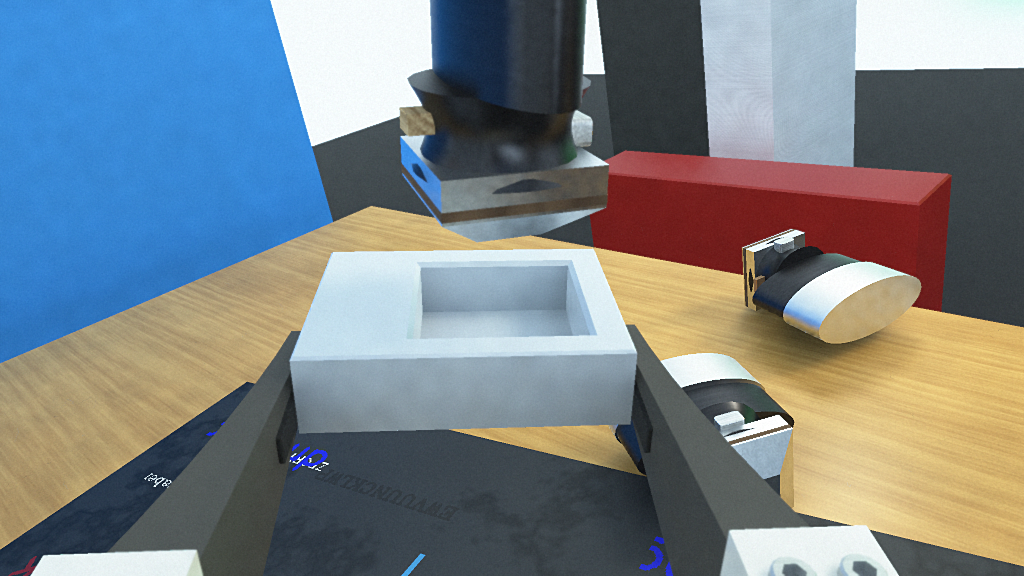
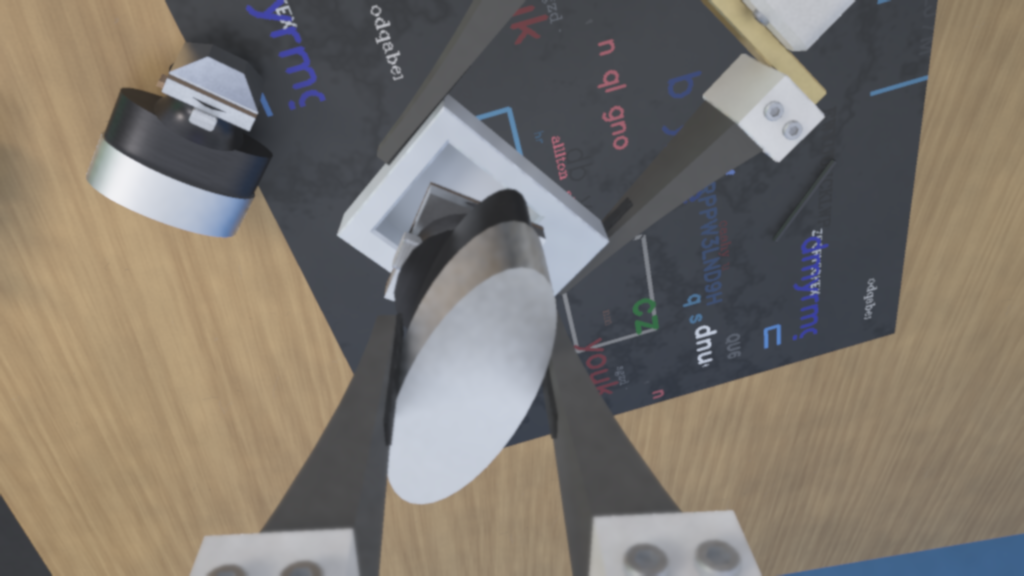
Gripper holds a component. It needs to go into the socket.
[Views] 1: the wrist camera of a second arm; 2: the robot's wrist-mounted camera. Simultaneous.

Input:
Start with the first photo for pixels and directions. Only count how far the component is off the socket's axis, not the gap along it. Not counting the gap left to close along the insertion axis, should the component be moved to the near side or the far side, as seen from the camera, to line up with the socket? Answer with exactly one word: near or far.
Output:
far
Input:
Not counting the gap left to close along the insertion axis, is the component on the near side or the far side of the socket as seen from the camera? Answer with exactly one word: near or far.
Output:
near
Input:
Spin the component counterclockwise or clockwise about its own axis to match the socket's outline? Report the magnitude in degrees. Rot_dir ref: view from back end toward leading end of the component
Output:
Clockwise, 16 degrees
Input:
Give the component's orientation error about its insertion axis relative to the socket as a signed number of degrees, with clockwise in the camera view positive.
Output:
-16°
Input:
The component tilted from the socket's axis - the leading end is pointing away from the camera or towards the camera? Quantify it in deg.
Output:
0 degrees
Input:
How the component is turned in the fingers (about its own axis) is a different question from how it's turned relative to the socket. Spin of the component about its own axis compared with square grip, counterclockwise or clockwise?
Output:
Clockwise
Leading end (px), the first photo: (498, 226)
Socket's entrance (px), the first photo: (498, 295)
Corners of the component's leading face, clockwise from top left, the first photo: (457, 219), (517, 212), (541, 234), (477, 242)
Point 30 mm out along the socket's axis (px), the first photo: (498, 152)
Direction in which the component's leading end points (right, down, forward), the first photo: [-0.01, 0.90, 0.44]
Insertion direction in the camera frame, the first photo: [-0.01, 0.90, 0.43]
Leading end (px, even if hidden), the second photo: (463, 242)
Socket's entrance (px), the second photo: (457, 224)
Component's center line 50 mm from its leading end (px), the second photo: (466, 346)
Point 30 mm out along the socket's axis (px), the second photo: (457, 273)
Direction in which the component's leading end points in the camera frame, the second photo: [-0.07, -0.48, 0.88]
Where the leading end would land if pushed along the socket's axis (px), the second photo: (463, 218)
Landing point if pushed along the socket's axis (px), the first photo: (498, 300)
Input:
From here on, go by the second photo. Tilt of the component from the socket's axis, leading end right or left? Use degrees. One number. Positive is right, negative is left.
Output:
0
